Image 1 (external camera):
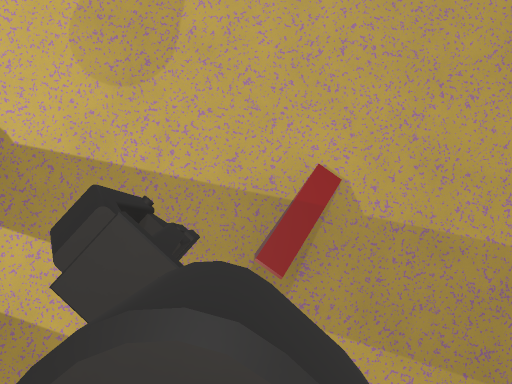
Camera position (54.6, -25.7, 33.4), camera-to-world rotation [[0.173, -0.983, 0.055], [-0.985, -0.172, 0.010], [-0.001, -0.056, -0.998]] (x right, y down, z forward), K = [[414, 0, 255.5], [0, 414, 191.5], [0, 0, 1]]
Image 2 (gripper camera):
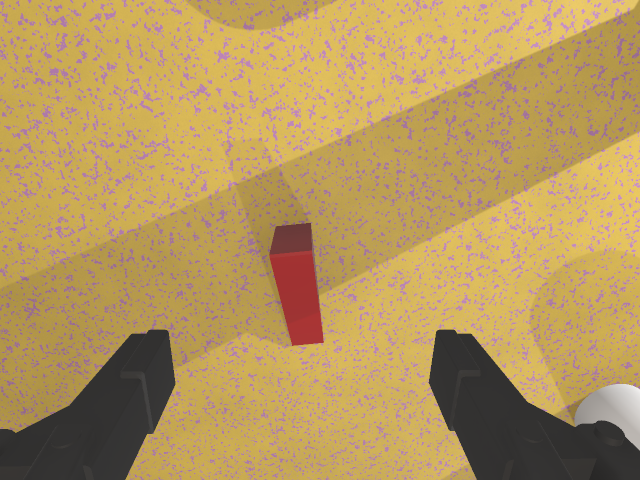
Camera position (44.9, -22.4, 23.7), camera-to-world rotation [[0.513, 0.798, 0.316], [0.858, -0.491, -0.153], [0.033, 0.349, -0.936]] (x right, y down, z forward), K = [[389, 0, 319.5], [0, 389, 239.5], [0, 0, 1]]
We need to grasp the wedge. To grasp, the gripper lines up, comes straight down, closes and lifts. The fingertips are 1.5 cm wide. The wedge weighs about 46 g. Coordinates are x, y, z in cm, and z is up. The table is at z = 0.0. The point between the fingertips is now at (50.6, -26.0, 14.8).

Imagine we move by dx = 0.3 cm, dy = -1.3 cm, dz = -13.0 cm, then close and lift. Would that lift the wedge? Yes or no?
Yes

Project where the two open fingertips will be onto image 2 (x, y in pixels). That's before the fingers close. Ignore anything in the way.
(228, 232) and (348, 233)
